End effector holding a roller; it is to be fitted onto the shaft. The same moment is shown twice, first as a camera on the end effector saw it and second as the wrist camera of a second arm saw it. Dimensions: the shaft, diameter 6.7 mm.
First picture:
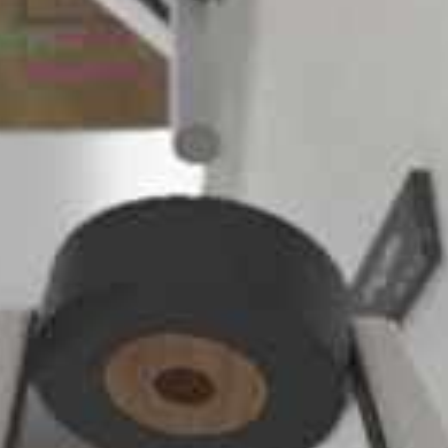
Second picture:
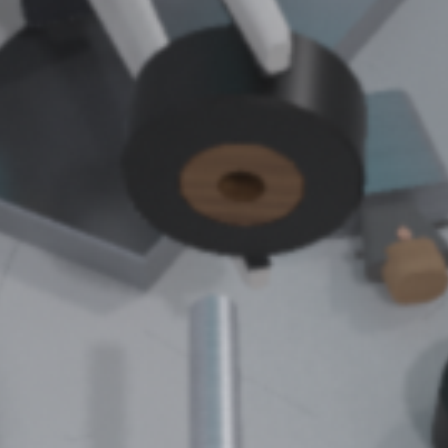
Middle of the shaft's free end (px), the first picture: [196, 145]
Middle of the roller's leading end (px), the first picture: [198, 298]
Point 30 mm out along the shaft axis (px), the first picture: [199, 308]
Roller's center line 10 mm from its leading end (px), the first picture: [188, 364]
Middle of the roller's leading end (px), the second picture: [241, 186]
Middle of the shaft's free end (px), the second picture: [213, 312]
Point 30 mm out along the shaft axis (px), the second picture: [209, 155]
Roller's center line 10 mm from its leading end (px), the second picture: [245, 132]
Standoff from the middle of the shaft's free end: 23.7 mm
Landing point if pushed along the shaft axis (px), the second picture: [246, 313]
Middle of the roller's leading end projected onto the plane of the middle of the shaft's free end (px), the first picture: [196, 173]

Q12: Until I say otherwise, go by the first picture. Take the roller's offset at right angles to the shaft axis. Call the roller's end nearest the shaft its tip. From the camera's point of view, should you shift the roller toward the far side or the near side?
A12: The near side

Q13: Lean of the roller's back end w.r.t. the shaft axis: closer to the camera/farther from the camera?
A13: Farther

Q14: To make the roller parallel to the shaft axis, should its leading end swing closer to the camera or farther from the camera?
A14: Farther

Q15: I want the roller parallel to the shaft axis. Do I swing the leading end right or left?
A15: Left

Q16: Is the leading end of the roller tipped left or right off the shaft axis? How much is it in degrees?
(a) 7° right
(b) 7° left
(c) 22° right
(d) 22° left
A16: a
